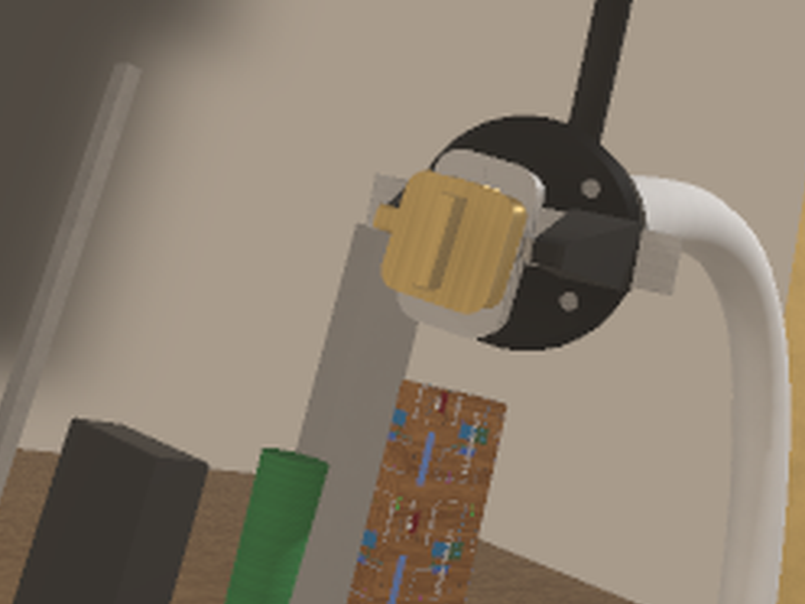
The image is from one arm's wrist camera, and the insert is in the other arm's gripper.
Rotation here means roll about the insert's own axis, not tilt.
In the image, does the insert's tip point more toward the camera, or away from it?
toward
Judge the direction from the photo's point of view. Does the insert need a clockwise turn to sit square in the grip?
no
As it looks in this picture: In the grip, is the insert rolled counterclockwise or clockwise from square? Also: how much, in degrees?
clockwise, 6 deg
